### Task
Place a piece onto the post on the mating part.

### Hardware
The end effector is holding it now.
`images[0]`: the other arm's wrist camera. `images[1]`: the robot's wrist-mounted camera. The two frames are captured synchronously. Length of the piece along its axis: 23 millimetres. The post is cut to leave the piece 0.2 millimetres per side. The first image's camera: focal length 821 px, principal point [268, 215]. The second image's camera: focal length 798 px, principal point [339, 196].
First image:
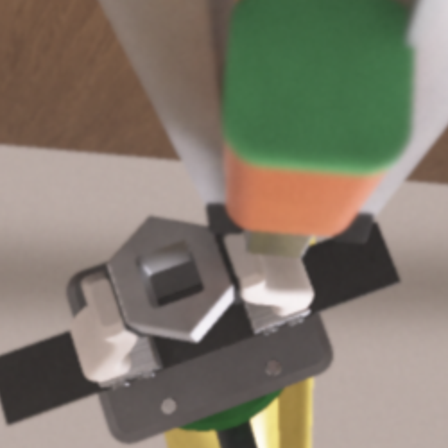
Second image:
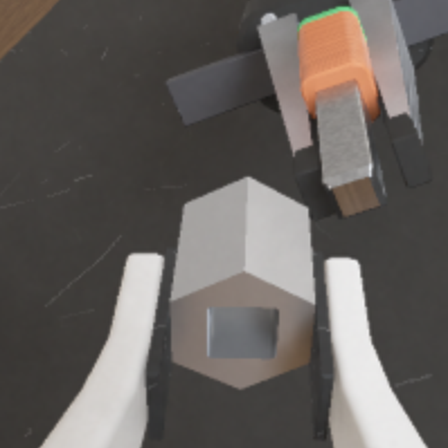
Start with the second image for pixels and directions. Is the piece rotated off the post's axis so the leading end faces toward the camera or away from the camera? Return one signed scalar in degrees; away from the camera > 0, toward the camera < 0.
0
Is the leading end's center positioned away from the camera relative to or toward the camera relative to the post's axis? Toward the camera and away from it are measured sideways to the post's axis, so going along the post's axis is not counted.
Toward
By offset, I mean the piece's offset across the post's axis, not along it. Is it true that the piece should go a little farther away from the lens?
Yes
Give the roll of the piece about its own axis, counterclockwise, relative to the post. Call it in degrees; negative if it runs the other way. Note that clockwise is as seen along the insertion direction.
-24
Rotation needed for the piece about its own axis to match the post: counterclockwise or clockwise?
Counterclockwise
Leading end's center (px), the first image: [169, 274]
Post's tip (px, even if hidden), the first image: [275, 228]
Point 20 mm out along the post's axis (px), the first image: [269, 248]
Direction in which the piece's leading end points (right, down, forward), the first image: [0.04, -0.20, -0.98]
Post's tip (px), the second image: [356, 196]
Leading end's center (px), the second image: [246, 233]
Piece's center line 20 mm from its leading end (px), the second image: [243, 316]
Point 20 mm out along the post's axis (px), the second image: [366, 268]
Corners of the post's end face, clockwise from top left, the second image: [327, 186], [370, 172], [383, 207], [342, 220]
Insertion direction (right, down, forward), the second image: [-0.07, -0.56, 0.82]
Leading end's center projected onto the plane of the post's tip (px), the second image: [248, 194]
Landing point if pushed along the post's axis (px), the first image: [164, 264]
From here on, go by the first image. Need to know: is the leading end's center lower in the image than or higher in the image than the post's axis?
Lower
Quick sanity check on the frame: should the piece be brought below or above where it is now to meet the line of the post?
Above
